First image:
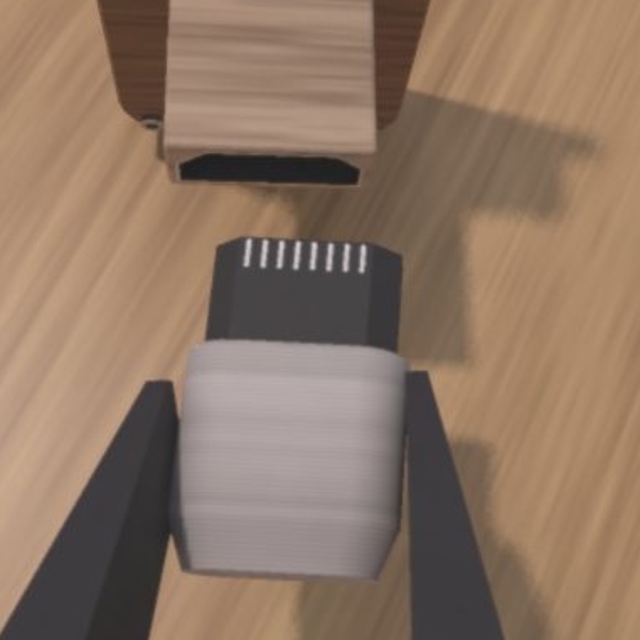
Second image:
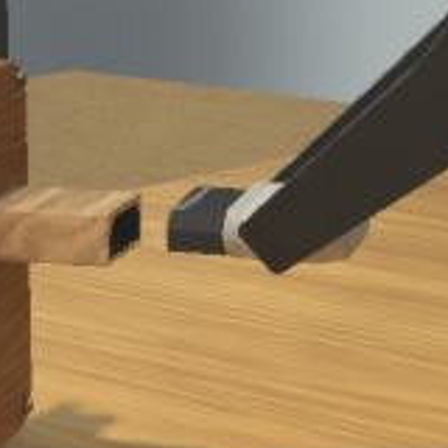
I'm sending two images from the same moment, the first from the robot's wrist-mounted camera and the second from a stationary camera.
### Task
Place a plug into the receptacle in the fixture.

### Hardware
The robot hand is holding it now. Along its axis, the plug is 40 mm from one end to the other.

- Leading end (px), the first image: (310, 251)
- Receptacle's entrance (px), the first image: (270, 169)
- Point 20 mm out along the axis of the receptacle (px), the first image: (269, 312)
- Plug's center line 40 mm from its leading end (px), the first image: (279, 572)
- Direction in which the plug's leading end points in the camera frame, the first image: [0.05, -0.94, 0.35]
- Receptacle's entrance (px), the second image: (125, 228)
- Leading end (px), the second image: (184, 215)
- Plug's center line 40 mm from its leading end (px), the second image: (354, 227)
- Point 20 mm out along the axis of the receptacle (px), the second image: (210, 233)
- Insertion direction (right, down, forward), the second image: [-0.94, -0.04, 0.33]
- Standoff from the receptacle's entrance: 12.6 mm
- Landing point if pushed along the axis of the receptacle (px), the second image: (131, 212)
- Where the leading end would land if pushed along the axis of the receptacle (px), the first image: (309, 161)
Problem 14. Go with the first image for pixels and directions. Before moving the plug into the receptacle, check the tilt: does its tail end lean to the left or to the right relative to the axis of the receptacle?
Left
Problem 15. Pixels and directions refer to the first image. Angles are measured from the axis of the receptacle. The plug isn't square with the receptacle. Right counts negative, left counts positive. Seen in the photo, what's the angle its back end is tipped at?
5°
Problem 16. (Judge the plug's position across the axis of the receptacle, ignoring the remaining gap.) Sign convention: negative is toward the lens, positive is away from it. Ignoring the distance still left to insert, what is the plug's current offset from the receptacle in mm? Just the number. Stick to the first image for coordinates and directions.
-2.5
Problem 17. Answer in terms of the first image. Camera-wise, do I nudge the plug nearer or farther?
farther
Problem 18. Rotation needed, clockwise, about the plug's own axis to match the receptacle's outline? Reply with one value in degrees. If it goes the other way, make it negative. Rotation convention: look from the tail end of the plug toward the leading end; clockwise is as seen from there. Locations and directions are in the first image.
8
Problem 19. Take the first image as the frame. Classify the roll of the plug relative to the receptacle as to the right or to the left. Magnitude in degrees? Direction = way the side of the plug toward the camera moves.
Left, 8°
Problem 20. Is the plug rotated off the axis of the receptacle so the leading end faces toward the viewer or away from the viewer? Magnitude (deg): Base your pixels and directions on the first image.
0°
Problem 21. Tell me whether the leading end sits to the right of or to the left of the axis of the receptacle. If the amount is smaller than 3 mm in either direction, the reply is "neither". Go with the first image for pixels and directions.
Right
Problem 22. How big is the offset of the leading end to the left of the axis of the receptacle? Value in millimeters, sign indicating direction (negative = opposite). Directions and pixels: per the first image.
-5.1
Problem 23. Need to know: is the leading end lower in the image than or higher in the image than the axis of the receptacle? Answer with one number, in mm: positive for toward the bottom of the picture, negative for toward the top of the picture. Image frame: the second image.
-3.7
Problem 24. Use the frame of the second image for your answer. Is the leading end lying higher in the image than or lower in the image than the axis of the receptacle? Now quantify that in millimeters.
Higher, 3.7 mm
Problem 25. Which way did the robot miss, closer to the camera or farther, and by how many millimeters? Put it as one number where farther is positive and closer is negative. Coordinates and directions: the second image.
+4.3 mm
